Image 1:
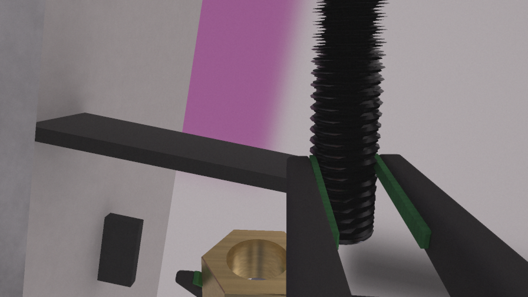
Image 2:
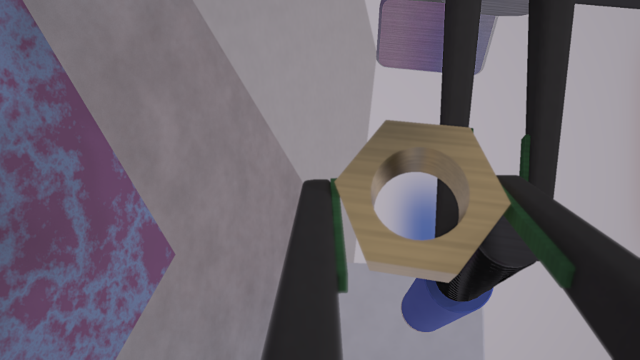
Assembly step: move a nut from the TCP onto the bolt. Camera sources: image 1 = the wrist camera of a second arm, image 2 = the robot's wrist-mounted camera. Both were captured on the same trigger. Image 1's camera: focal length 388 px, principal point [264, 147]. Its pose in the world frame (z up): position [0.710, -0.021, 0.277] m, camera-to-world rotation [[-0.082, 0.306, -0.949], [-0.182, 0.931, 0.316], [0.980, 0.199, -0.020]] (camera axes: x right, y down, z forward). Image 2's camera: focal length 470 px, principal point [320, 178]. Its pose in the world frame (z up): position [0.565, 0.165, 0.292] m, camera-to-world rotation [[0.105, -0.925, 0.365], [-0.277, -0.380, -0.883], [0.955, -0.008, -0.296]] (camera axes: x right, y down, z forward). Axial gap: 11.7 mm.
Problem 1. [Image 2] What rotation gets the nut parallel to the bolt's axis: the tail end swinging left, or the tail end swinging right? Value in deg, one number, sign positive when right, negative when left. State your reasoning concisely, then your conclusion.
Leading end at [415, 211]
10 mm back along its center line: [417, 200]
If it were straight, that would be at [420, 198]
The difference has a component of 3.2 px left
At about 4.46 px/mm, that's 3.2 / 4.46 = 0.7 mm
Its tail end leans asin(0.7 / 10) = 4° that way, so its leading end points right
Final answer: 4
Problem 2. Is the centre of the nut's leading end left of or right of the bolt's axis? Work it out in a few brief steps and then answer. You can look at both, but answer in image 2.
Leading end at [415, 211], bolt at [511, 230]
Gap along the axis ≈ 11.7 mm
Pushed straight on, it lands at [410, 224]
Its miss has a component of 99.4 px left
Scale that way ≈ 3.81 px/mm
Offset = 99.4 / 3.81 = 26.1 mm
Final answer: left
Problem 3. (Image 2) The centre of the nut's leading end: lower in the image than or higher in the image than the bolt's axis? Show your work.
Leading end at [415, 211], bolt at [511, 230]
Gap along the axis ≈ 11.7 mm
Pushed straight on, it lands at [410, 224]
Its miss has a component of 7.7 px up in the image
Scale that way ≈ 3.64 px/mm
Offset = 7.7 / 3.64 = 2.1 mm
Final answer: higher
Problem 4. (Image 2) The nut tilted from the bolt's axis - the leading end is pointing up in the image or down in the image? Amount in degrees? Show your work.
Leading end at [415, 211]
10 mm back along its center line: [417, 200]
If it were straight, that would be at [420, 198]
The difference has a component of 2.8 px down in the image
At about 4.17 px/mm, that's 2.8 / 4.17 = 0.7 mm
Its tail end leans asin(0.7 / 10) = 4° that way, so its leading end points up in the image
Final answer: up, 4°
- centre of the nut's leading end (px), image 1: [257, 258]
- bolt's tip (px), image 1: [340, 229]
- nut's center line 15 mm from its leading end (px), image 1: [256, 294]
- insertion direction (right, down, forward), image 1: [-0.02, -0.95, -0.30]
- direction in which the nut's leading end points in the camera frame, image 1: [0.04, -0.92, -0.38]
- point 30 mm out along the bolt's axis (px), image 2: [555, 190]
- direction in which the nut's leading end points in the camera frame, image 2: [0.15, 0.31, 0.94]
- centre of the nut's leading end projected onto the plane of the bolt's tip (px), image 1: [256, 226]
